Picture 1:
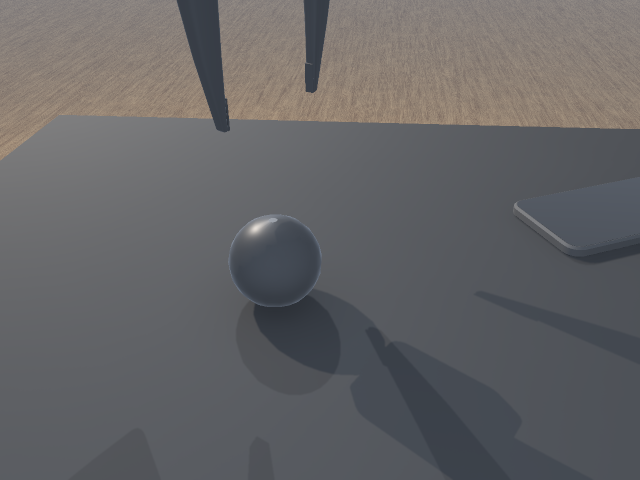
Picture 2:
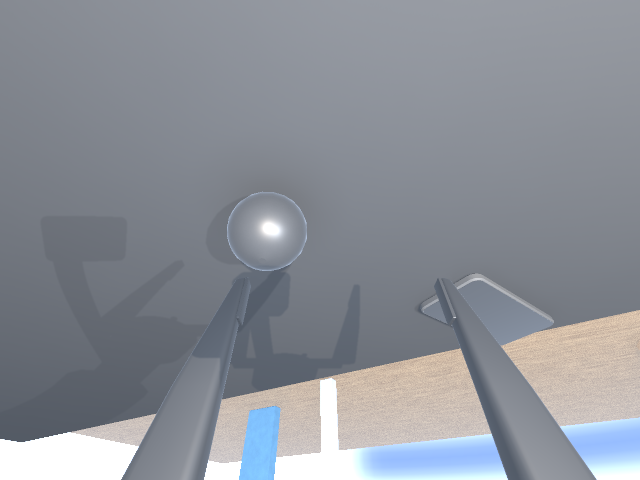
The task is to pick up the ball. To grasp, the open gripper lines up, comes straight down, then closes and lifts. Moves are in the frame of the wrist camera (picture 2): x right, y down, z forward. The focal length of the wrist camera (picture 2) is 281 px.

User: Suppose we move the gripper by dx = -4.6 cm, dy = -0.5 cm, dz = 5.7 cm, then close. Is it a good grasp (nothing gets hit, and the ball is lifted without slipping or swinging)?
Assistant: No.

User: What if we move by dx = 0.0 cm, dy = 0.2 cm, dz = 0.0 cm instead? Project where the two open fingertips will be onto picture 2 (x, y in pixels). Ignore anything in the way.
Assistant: (249, 287) and (435, 287)

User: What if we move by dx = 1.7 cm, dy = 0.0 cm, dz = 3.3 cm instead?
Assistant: (297, 272) and (442, 272)
